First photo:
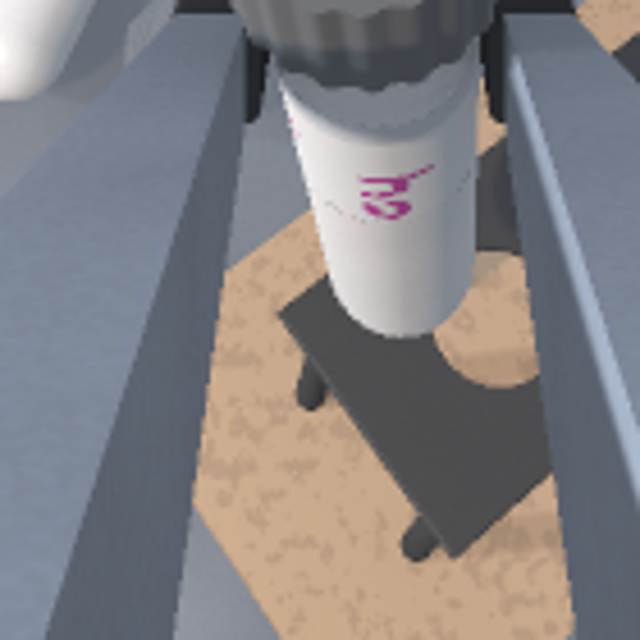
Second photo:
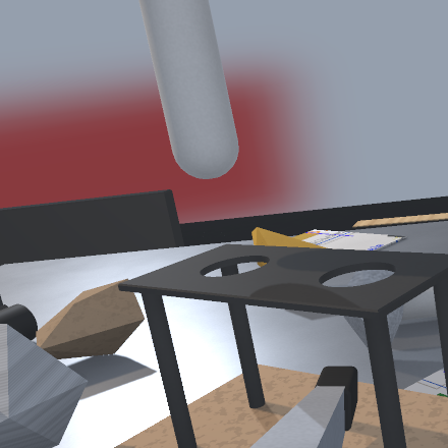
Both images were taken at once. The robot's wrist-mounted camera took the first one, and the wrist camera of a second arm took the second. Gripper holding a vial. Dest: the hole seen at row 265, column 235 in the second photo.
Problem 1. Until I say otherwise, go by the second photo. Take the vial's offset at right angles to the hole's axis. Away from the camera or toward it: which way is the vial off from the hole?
away

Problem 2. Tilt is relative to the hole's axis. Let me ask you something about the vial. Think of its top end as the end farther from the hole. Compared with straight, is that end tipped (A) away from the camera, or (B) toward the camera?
A

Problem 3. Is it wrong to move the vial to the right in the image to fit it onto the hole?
No
